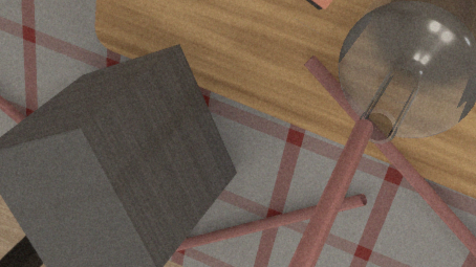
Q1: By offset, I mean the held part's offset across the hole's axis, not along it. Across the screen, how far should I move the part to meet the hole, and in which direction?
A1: 3.6 mm to the right
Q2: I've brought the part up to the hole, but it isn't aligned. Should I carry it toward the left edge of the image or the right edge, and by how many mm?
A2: The right edge, 3.6 mm
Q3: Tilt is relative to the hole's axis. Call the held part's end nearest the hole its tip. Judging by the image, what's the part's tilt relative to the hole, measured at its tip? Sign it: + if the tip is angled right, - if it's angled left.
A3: -4°
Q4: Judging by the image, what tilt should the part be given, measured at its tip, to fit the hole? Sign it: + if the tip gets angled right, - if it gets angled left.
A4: 4°
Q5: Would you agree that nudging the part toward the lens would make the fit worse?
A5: No
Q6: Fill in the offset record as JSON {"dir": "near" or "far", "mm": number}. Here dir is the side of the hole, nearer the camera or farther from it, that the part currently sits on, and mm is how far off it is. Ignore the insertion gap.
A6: {"dir": "far", "mm": 2.4}
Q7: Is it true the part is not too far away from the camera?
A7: No
